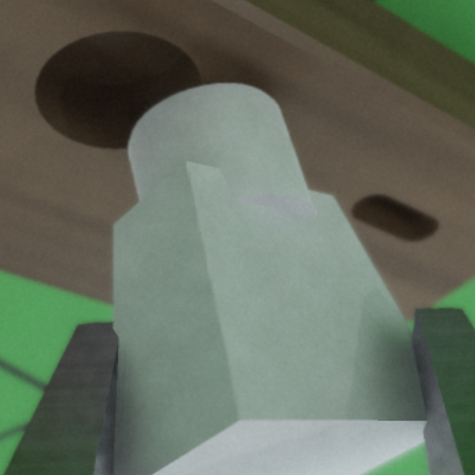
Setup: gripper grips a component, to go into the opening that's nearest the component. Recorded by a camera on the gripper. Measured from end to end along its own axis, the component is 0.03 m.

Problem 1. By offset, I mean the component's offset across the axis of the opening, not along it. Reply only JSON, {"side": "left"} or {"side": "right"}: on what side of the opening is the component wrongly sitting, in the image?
{"side": "right"}
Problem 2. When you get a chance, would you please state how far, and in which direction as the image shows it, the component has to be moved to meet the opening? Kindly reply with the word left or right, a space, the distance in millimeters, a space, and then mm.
left 7.1 mm
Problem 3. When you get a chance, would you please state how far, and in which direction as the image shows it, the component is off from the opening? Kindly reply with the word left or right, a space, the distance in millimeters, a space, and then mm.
right 7.1 mm
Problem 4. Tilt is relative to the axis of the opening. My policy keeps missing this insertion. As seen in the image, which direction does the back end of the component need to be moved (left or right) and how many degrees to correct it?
Left, 8 degrees
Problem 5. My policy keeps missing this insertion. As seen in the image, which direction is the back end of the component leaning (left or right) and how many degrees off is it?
Right, 8 degrees
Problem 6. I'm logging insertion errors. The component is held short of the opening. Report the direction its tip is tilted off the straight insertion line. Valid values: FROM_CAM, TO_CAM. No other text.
TO_CAM
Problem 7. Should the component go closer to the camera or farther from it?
Closer
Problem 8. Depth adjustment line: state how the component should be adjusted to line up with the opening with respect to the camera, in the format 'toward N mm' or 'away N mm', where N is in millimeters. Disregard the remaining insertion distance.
toward 4.1 mm
